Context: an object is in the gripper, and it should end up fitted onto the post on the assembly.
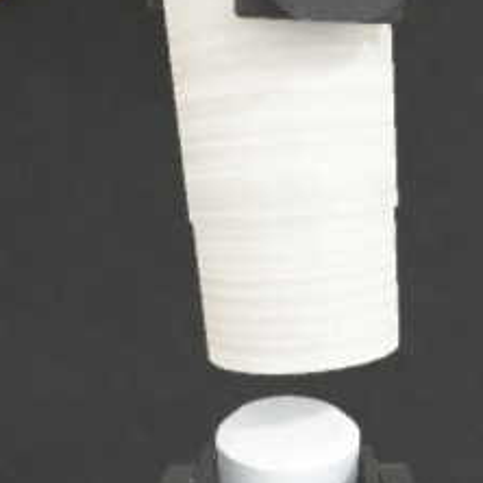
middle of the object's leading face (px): x=303, y=349
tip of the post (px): x=287, y=422
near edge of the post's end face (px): x=287, y=451
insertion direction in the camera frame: [0.00, 0.86, 0.50]
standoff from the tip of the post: 8.8 mm
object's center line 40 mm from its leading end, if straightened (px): x=305, y=57
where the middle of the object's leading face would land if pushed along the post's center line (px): x=303, y=401
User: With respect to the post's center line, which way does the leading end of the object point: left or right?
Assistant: right
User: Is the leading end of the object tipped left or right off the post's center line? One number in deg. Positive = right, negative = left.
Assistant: 5
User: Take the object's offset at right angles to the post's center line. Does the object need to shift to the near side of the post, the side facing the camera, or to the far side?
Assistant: near
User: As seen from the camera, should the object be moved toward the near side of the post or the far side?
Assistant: near
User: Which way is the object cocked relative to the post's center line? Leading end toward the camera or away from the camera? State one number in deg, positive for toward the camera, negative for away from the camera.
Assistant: 10
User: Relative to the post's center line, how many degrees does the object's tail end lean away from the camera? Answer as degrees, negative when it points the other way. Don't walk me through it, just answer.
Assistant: 10
